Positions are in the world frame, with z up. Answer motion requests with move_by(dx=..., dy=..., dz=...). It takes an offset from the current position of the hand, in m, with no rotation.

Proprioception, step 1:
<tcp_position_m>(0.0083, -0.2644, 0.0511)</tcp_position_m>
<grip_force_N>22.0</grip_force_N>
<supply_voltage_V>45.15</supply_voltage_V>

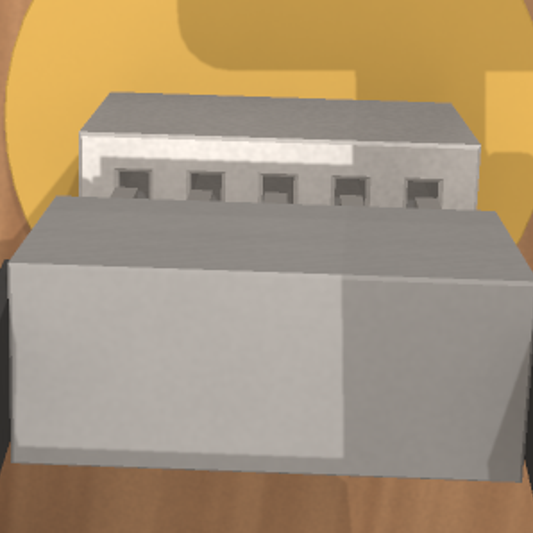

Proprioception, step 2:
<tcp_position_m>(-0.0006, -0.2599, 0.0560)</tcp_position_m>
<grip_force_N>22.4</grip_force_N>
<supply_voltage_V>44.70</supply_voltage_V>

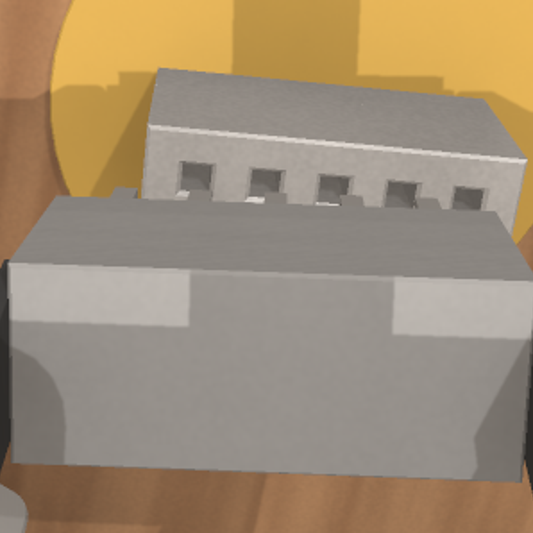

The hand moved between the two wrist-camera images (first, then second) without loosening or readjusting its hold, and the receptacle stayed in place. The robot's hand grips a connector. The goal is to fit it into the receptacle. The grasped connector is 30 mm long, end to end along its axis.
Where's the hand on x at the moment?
-0.0006

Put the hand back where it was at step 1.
move_by(dx=0.0089, dy=-0.0045, dz=-0.0049)
